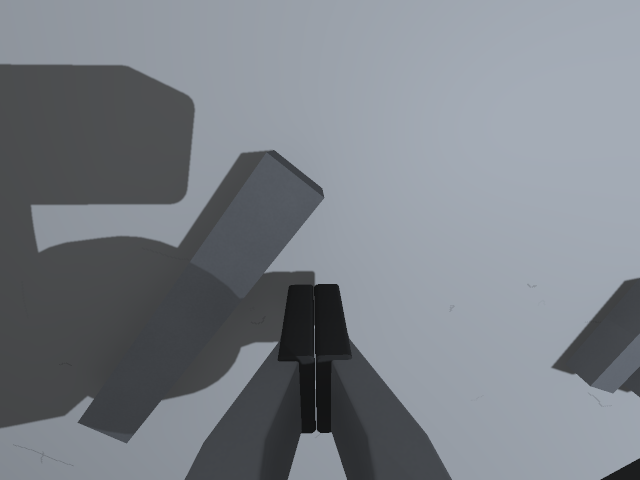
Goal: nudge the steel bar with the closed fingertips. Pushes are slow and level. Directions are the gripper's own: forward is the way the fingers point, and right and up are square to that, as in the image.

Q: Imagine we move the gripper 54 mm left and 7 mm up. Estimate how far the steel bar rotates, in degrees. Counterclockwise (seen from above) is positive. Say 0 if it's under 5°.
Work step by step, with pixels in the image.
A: The push goes from (314, 314) to (159, 300).
In the image, it goes mostly left.
The center of mass is at (192, 312). Projected to the push's height, it's at (187, 319).
The push's line passes above the center of mass.
Pushing left, above the center of mass, turns it counterclockwise.
Answer: 32

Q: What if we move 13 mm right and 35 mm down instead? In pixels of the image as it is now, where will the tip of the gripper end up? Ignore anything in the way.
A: (347, 387)

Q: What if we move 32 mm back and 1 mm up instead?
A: (315, 389)
